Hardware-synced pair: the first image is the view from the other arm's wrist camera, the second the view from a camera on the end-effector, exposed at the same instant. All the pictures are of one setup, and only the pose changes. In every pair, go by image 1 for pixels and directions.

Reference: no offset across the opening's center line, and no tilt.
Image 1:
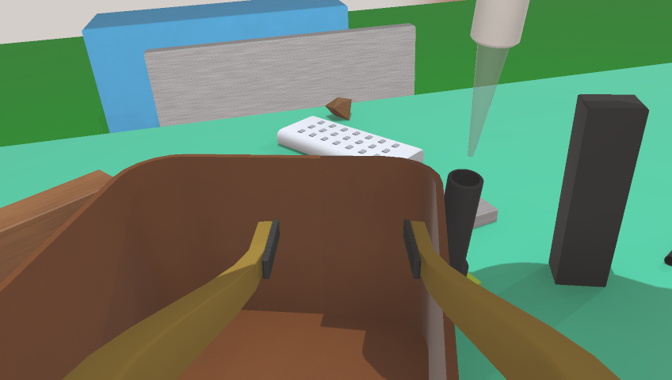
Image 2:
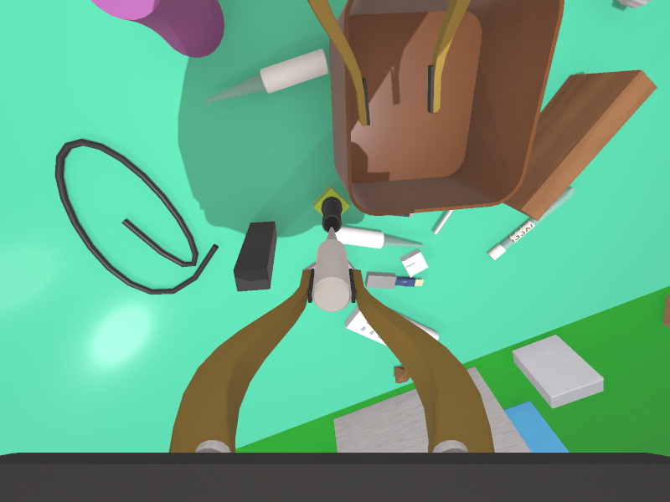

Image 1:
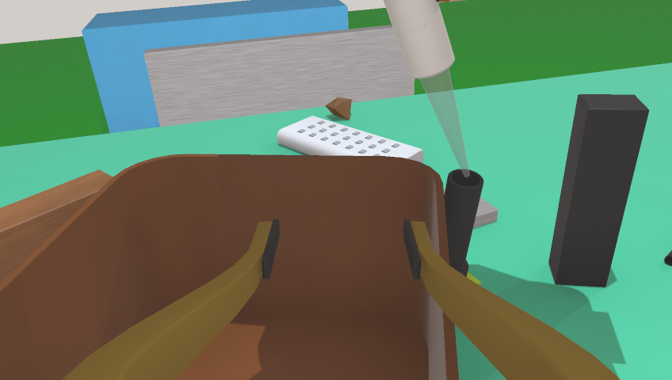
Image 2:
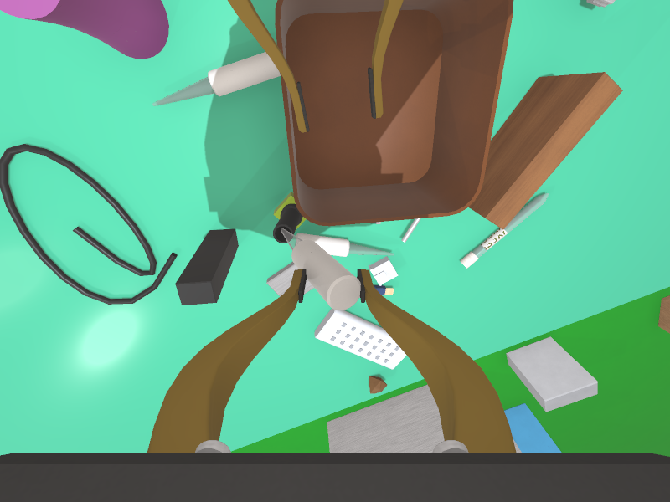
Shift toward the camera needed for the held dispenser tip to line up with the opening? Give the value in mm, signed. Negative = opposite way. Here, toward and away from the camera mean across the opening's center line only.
-4
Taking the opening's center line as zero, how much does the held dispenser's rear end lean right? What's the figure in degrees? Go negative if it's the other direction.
-24.5

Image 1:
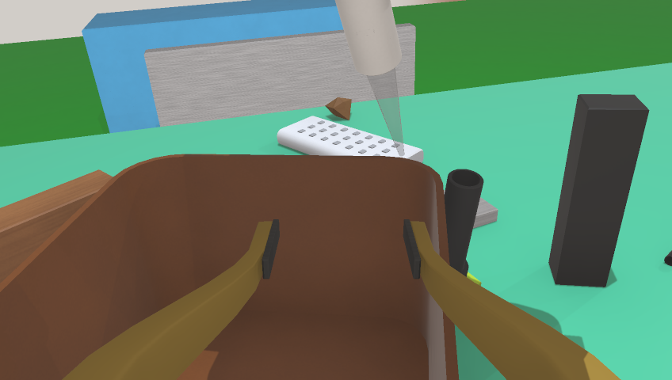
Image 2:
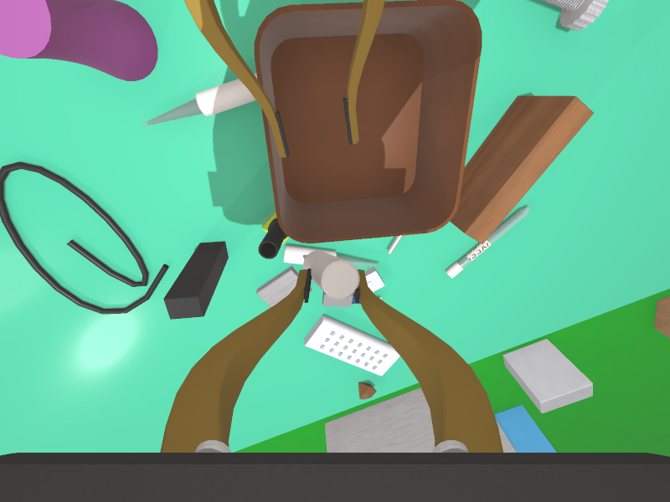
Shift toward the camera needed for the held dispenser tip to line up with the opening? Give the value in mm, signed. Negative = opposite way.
1
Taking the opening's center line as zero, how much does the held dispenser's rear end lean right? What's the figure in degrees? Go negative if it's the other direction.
-13.5

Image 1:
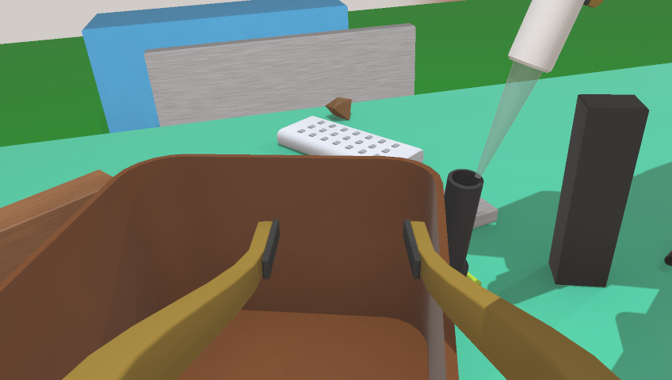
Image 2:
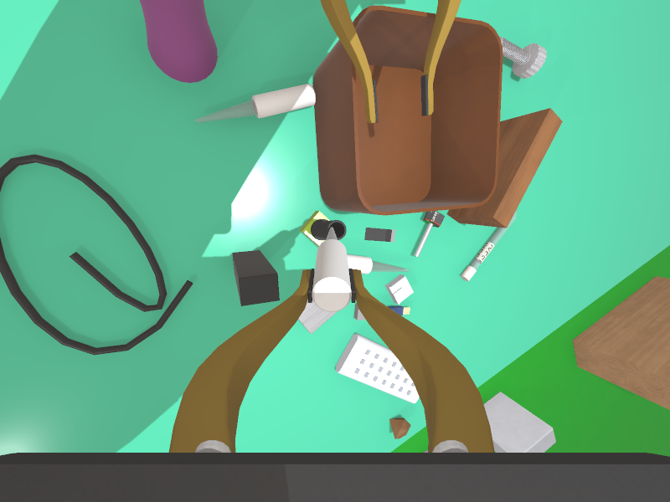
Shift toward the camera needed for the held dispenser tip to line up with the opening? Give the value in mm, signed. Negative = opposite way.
-1
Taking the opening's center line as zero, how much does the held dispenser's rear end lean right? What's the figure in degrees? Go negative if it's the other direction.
11.6
